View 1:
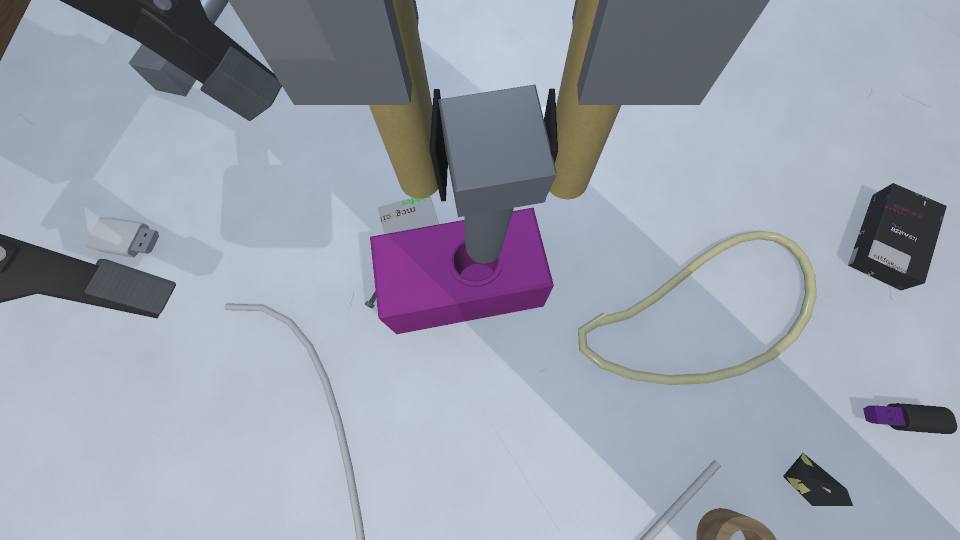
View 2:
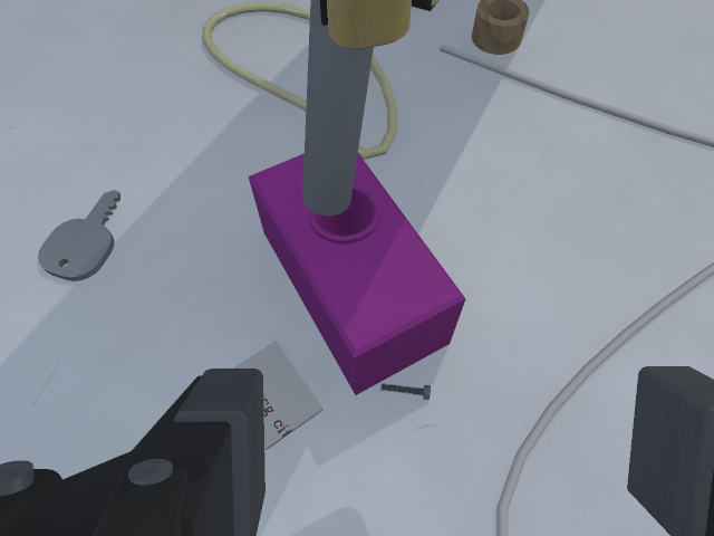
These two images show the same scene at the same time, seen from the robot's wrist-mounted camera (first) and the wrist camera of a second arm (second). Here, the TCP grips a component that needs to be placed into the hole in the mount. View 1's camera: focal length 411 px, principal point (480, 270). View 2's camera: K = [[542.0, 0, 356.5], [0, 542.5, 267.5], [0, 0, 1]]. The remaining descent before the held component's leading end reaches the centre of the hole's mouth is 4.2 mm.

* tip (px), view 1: (483, 245)
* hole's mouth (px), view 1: (475, 259)
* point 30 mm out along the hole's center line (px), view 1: (473, 231)
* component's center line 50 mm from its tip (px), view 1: (488, 207)
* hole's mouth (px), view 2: (344, 209)
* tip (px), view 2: (326, 197)
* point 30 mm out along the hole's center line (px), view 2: (341, 149)
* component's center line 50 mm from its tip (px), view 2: (338, 70)
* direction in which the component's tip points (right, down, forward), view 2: [-0.11, 0.57, 0.81]
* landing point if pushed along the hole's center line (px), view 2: (327, 204)
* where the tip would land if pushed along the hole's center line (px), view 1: (484, 249)

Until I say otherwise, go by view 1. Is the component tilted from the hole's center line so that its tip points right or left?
left

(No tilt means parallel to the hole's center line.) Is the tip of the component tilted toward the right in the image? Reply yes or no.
no

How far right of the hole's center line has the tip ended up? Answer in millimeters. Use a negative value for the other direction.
4

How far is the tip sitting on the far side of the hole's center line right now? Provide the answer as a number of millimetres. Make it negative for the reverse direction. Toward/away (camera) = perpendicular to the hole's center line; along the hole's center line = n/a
5

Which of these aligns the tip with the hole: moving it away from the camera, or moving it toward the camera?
toward

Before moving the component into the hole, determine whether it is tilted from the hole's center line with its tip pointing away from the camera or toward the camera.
away

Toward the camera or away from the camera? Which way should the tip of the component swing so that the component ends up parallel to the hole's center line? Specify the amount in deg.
toward, 8°
